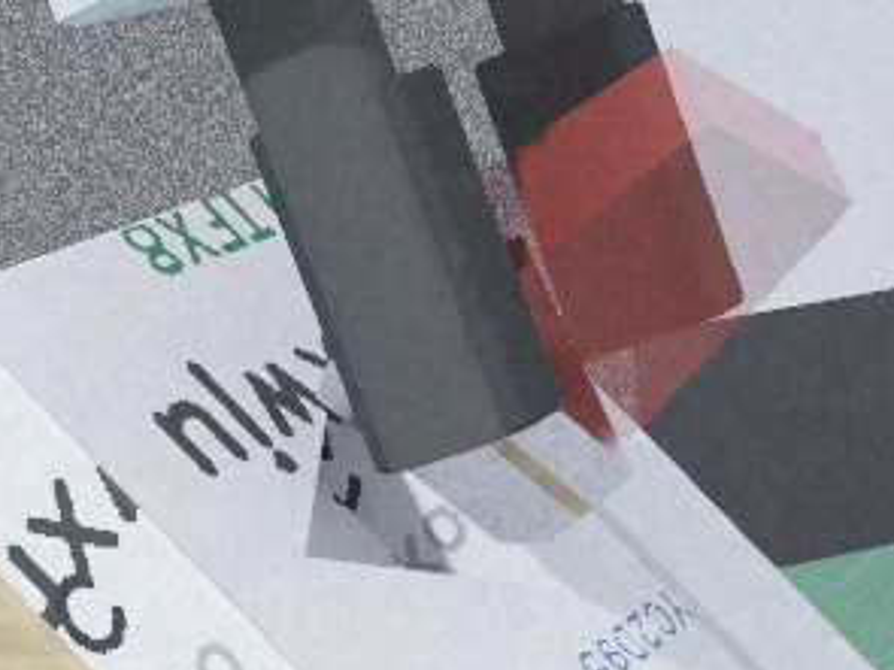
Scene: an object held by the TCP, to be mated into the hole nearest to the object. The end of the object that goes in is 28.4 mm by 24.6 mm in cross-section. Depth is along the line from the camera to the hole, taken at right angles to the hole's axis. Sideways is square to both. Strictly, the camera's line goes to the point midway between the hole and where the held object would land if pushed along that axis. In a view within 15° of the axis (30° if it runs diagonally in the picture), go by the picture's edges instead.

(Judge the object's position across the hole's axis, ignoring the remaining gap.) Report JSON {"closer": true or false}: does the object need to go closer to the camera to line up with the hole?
{"closer": false}
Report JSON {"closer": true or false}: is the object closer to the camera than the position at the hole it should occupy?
{"closer": true}
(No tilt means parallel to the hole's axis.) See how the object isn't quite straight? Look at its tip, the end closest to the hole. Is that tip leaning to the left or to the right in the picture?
Left
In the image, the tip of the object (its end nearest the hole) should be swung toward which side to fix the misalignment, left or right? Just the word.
right
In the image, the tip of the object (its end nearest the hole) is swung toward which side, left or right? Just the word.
left
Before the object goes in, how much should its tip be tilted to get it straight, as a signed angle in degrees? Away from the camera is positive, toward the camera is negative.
+5.8°
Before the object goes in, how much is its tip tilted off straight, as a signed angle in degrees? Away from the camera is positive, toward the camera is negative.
-5.8°
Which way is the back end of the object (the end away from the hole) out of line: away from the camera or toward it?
Away from the camera
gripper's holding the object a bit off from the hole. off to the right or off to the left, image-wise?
to the left
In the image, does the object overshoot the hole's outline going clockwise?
Yes.
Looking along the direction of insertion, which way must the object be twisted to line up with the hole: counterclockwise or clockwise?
counterclockwise
